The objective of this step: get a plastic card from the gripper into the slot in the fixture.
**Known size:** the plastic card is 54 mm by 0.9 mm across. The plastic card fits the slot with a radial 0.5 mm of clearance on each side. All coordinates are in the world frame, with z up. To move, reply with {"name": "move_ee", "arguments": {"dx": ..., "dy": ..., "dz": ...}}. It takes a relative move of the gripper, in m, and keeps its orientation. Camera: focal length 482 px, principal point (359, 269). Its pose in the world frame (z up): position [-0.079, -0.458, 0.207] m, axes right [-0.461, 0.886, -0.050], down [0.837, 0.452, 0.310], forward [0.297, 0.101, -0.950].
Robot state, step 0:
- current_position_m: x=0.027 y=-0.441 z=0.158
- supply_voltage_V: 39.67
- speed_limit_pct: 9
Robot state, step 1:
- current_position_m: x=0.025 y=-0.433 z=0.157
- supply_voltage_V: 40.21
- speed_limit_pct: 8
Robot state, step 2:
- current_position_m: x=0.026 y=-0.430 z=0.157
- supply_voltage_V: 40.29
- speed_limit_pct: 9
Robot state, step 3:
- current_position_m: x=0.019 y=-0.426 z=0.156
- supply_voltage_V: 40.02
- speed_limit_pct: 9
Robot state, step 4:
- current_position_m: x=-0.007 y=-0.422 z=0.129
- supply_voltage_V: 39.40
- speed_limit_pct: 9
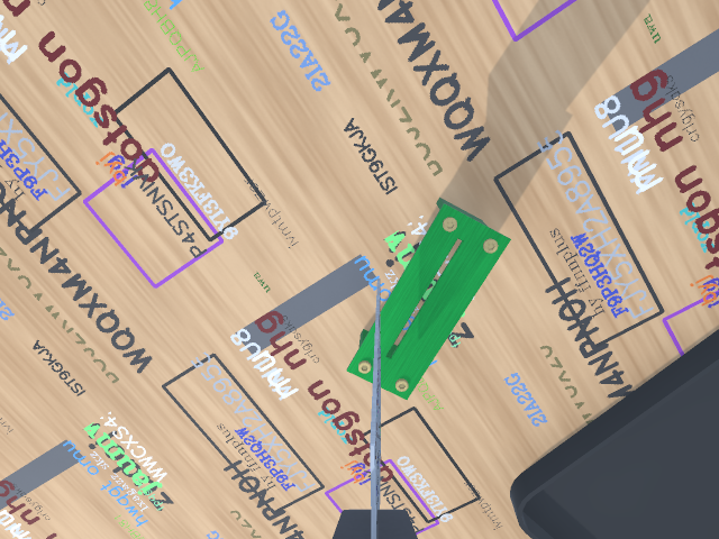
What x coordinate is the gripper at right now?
-0.007 m
